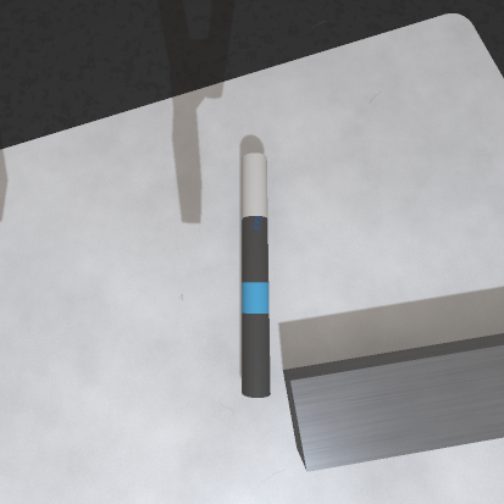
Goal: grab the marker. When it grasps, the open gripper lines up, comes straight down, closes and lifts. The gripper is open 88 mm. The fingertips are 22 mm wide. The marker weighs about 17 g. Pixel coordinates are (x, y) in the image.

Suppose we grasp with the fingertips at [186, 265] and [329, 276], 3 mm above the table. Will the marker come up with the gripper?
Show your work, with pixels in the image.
Way in: clear.
The fingers overlap it by 13 mm from their tips.
Width at the pads: 16 mm
Once gripped, the pads press on it head-on.
Weight: about 17 g
Center of mass: [255, 267], 2 mm horizontally from the middle of where it's gripped
The pads can hold that.
Answer: Yes.
